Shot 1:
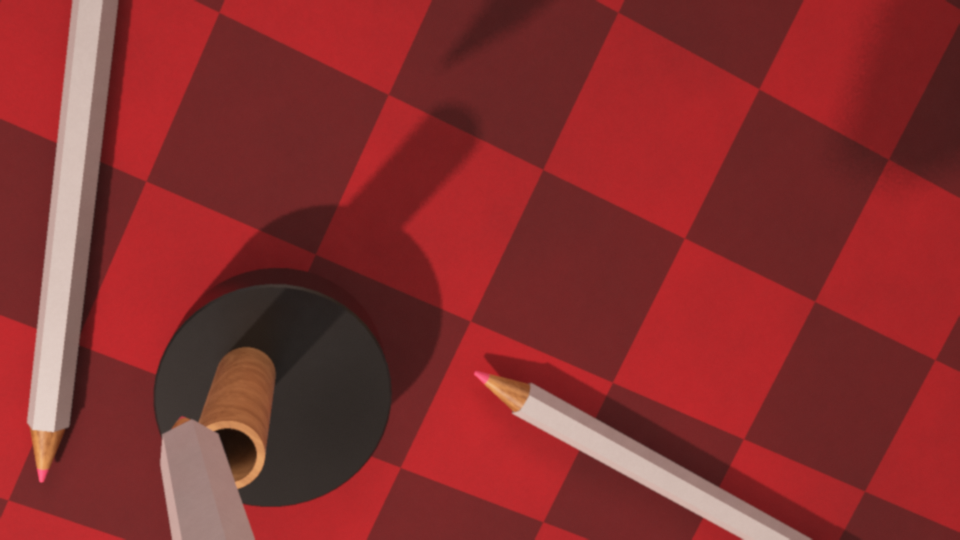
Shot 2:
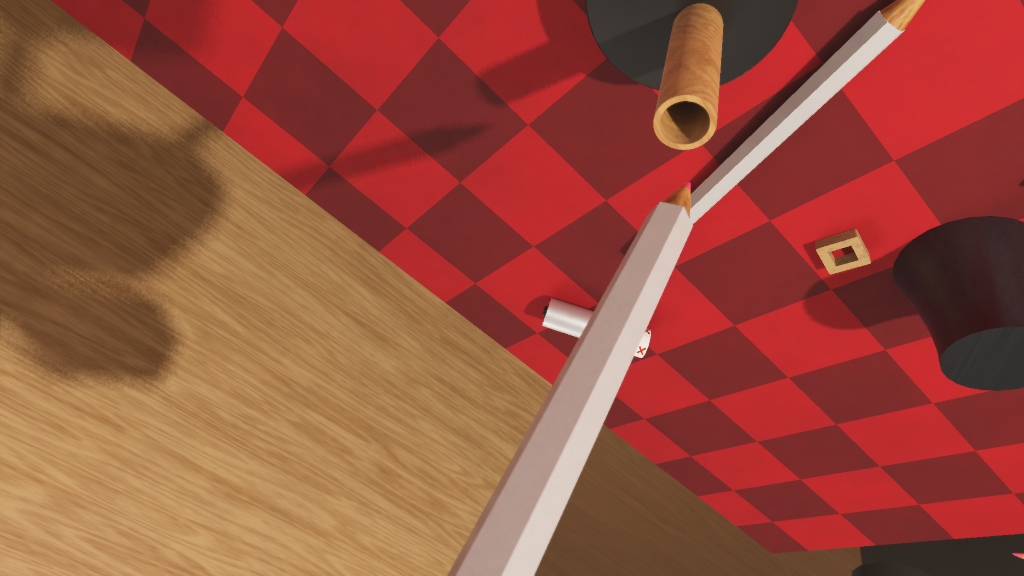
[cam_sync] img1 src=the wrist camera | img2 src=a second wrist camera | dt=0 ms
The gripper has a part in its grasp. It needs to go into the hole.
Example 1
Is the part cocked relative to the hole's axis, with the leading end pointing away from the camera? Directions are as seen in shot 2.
yes
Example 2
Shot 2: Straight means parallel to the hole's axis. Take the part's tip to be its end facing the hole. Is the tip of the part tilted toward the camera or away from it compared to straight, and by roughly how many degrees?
Away from the camera, 4°
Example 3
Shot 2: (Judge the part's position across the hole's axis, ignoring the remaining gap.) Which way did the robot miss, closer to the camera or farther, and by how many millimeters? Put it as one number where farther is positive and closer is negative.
+11.2 mm
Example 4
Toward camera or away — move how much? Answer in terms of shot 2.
11.2 mm toward the camera.
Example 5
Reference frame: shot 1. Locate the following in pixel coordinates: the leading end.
(182, 419)
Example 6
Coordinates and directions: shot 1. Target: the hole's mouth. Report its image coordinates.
(227, 455)
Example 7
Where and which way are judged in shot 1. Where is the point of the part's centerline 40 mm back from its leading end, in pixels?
(206, 515)
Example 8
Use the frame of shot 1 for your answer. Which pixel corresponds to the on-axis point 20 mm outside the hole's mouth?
(215, 504)
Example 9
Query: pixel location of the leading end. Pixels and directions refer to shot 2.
(688, 183)
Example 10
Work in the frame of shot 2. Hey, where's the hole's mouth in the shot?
(684, 123)
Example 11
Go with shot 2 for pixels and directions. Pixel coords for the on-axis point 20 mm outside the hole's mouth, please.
(677, 178)
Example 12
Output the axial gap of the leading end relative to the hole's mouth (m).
0.0062 m
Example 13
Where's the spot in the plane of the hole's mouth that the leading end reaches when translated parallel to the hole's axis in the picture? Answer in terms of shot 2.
(690, 167)
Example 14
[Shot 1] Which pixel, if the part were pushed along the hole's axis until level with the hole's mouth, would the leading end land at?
(186, 407)
